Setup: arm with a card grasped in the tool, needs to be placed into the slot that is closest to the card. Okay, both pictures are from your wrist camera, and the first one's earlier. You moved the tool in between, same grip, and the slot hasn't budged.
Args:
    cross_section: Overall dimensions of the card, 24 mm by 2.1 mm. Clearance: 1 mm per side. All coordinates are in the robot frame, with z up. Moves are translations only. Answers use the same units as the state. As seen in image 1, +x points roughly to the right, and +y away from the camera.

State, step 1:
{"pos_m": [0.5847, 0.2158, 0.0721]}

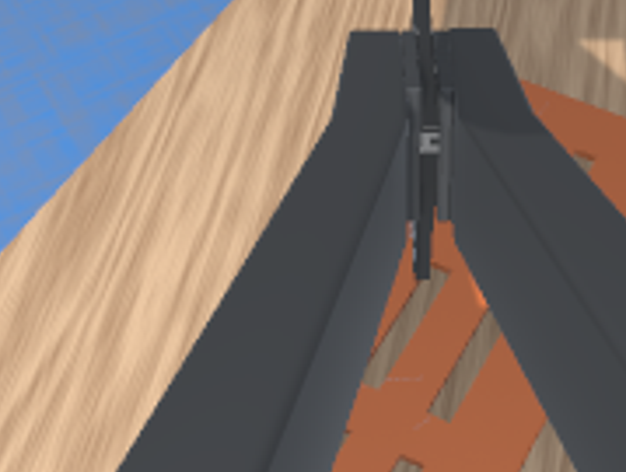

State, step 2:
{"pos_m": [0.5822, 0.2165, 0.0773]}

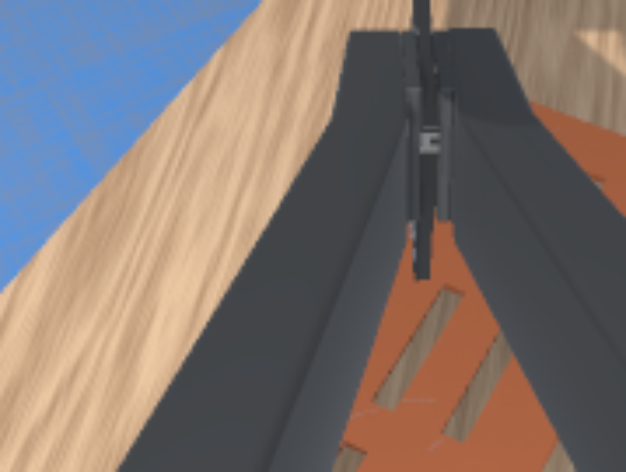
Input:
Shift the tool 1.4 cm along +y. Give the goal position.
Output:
[0.5822, 0.2305, 0.0773]

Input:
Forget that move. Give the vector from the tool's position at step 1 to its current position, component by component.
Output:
[-0.0025, 0.0007, 0.0052]
